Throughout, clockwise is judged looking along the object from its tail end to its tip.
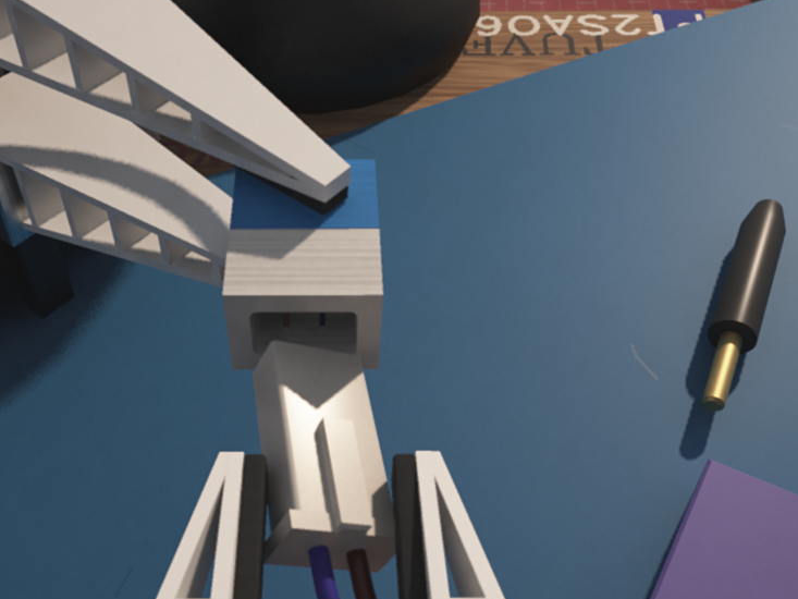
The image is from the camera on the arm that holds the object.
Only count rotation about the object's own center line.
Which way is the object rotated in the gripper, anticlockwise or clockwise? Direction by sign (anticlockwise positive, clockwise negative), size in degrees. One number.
-25
